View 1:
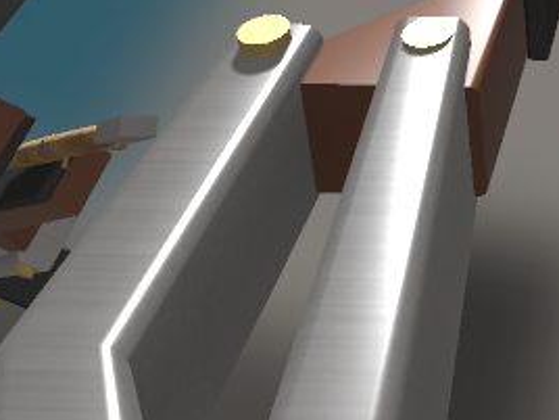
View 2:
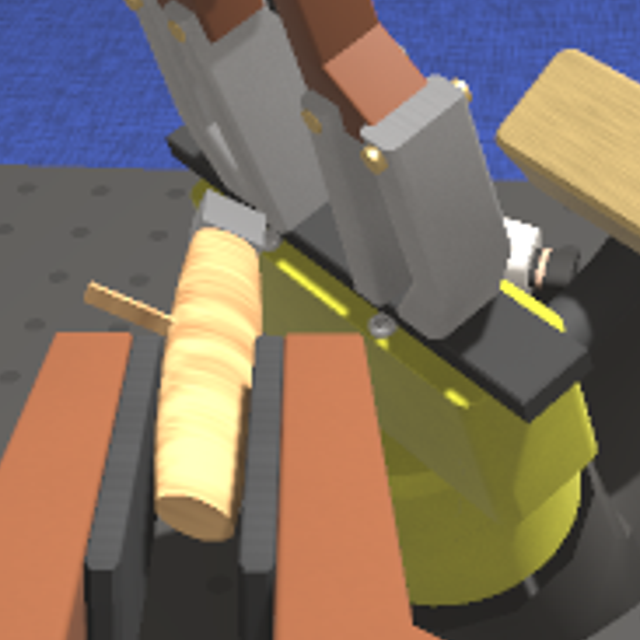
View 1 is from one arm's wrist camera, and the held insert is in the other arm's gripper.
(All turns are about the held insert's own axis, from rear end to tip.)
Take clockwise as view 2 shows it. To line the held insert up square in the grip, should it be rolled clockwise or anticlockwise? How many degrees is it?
Anticlockwise, 25.2 deg

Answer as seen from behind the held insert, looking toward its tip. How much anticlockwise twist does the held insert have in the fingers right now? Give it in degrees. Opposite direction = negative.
-25.2

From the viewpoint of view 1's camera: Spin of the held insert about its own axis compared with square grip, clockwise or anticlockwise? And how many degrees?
Anticlockwise, 25.2 deg
